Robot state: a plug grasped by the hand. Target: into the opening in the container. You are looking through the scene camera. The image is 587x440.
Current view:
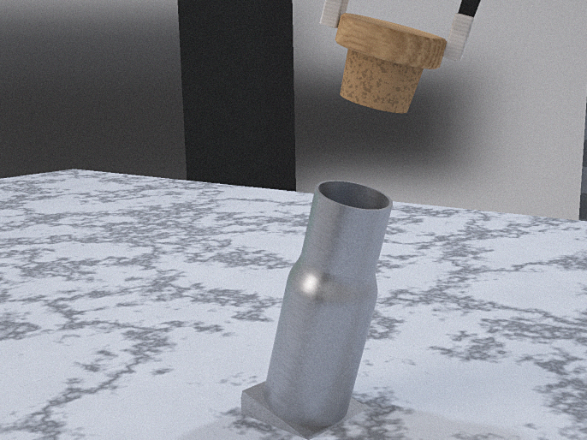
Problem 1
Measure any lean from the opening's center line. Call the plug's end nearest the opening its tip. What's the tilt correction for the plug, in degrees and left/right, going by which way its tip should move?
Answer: 2° right
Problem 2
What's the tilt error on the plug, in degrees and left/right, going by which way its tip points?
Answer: 2° left
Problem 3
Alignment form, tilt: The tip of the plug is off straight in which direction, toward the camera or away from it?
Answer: The tip is off straight by 3° toward the camera.
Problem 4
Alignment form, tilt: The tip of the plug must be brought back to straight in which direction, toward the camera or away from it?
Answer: The tip must be brought back 3° away from the camera.
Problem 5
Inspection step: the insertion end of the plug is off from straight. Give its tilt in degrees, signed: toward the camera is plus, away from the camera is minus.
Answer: 3°
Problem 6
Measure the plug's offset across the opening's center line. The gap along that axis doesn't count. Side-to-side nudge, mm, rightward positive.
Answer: 1.0 mm
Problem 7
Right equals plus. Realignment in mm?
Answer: 1.0 mm
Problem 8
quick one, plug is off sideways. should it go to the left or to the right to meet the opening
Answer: to the right
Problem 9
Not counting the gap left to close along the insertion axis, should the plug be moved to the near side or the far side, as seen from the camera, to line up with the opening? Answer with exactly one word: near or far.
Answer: near
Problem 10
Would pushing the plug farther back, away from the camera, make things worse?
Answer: Yes
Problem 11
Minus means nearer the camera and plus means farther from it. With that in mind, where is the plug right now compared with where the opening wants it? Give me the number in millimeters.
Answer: +2.5 mm
